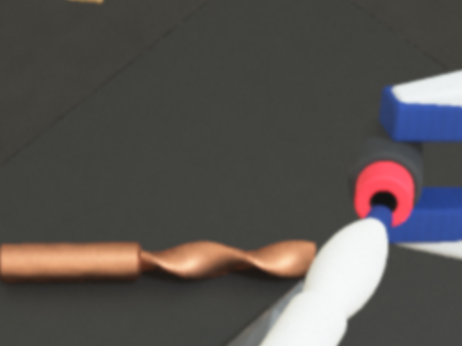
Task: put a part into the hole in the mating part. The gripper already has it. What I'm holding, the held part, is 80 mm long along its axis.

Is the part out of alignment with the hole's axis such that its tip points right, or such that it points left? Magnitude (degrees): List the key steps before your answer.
Tip at x=380, y=217
30 mm back along its center line: x=325, y=304
If it were straight, that would be at x=373, y=310
The difference has a component of 48.5 px left
At about 7.56 px/mm, that's 48.5 / 7.56 = 6.4 mm
Its back end leans asin(6.4 / 30) = 12° that way, so its tip points right
=> right, 12 degrees
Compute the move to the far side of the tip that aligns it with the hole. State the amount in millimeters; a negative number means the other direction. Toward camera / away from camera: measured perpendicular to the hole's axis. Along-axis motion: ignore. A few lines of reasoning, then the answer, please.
Tip at x=380, y=217, hole at x=383, y=203
Gap along the axis ≈ 7.3 mm
Pushed straight in, it lands at x=382, y=198
Its miss has a component of 5.1 px to the near side
Scale that way ≈ 5.82 px/mm
Offset = 5.1 / 5.82 = 0.9 mm
=> 0.9
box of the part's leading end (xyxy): [368, 205, 392, 228]
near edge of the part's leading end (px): x=381, y=205
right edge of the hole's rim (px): x=397, y=204
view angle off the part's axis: 27 degrees
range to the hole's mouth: 21.5 cm
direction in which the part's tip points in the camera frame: [0.37, -0.41, 0.83]
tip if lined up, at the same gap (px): x=382, y=222
